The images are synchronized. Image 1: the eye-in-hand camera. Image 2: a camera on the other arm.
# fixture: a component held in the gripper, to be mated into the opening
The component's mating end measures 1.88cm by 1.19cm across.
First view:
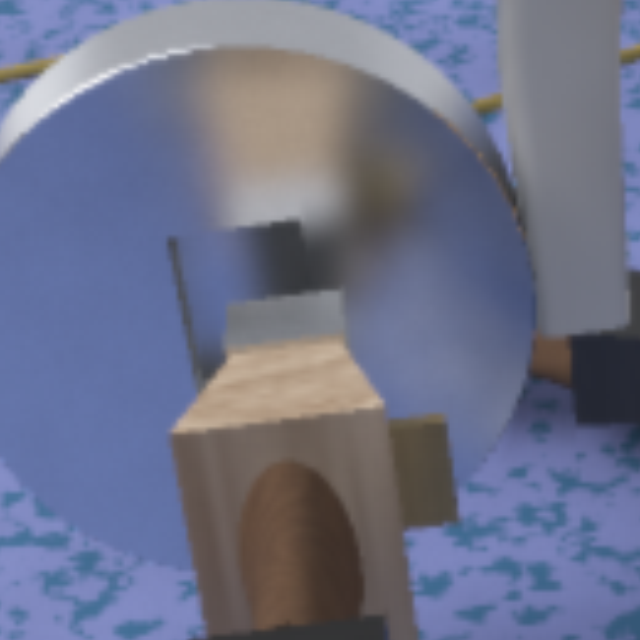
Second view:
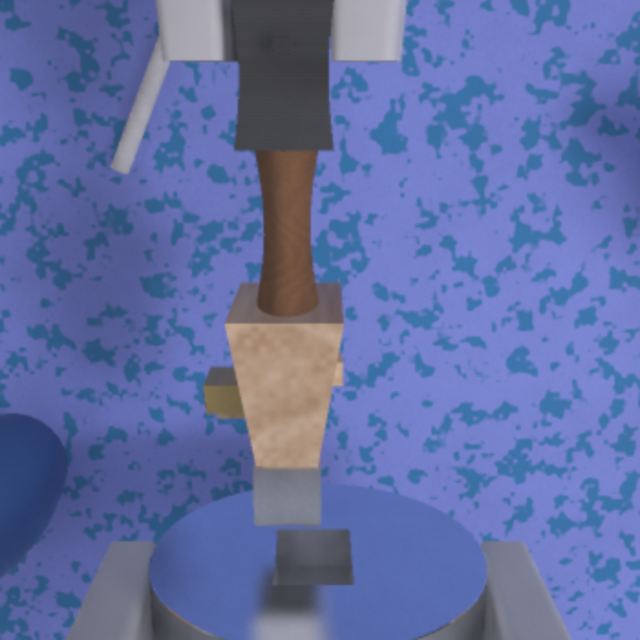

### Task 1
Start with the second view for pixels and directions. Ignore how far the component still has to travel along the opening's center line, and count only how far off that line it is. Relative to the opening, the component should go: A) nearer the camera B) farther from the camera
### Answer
A
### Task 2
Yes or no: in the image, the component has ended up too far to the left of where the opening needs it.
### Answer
Yes
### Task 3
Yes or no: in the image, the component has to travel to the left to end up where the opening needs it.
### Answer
No
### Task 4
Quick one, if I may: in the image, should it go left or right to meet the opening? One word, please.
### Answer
right
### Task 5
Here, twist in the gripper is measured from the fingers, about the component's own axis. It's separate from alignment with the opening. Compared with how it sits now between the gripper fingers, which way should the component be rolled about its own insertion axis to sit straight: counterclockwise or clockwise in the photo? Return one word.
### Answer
clockwise
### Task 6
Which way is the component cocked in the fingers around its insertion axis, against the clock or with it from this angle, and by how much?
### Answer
Against the clock, 7.6°
